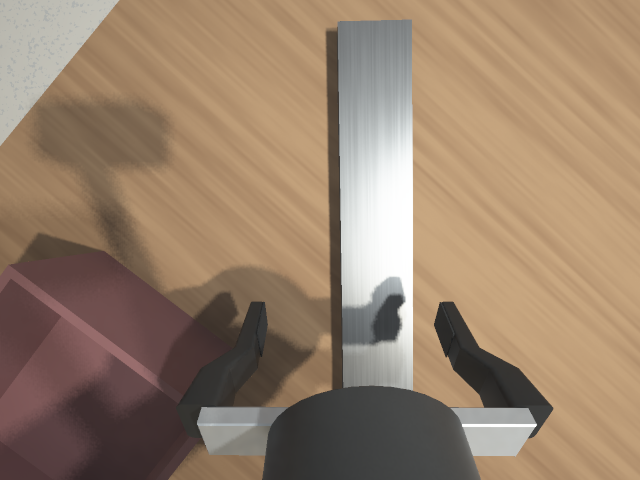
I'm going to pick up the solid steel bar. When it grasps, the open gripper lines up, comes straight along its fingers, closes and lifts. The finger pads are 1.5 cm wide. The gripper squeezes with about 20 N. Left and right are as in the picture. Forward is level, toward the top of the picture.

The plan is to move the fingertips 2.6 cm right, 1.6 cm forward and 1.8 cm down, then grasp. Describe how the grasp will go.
The fingers miss it, and close on air.

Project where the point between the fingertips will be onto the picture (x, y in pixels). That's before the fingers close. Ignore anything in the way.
(400, 271)

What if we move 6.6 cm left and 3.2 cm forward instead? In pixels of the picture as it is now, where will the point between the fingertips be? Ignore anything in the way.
(204, 243)

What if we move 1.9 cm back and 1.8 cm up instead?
(354, 372)
